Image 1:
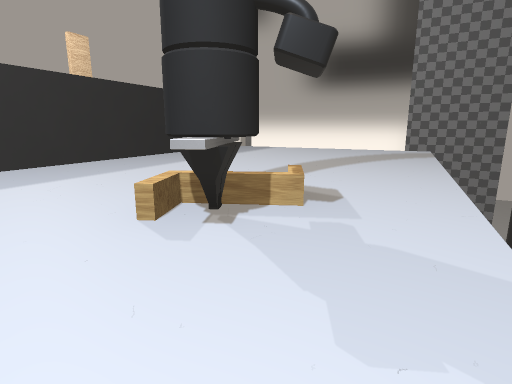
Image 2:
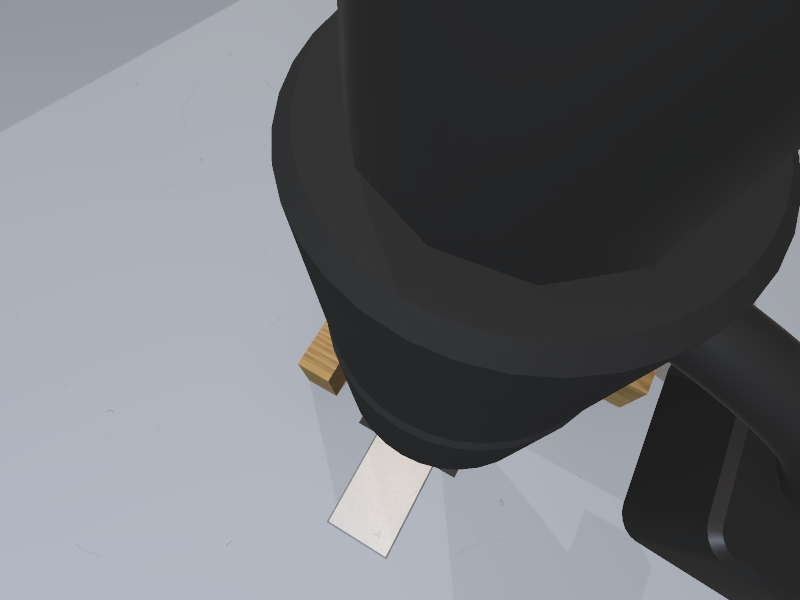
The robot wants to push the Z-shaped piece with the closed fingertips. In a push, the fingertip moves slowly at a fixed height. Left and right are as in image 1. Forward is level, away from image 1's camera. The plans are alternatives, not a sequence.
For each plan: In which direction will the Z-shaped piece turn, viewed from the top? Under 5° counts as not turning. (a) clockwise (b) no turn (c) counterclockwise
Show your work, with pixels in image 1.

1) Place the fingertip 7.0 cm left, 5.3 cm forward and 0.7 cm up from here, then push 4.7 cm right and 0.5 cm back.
Center of mass: (234, 187)
Path: (148, 186) to (197, 187)
Looking along the push, its line passes 0.3 cm left of the center of mass.
That leaves almost no lever to turn it.
Answer: b

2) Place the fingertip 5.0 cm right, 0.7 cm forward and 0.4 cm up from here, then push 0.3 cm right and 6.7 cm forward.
Center of mass: (234, 187)
Path: (277, 200) to (276, 185)
Looking along the push, its line passes 3.9 cm right of the center of mass.
Pushing on the right turns it counterclockwise.
Answer: c

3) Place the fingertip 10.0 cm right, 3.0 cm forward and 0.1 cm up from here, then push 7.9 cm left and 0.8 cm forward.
Center of mass: (234, 187)
Path: (332, 197) to (243, 195)
Looking along the push, its line passes 0.2 cm left of the center of mass.
That leaves almost no lever to turn it.
Answer: b
